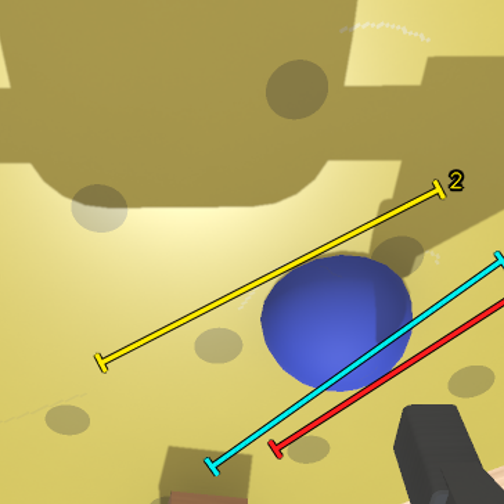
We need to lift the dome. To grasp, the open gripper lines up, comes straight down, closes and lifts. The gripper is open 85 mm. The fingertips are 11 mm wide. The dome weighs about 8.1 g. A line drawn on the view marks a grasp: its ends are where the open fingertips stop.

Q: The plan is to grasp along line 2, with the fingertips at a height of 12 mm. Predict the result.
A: The fingers miss it, and close on air.
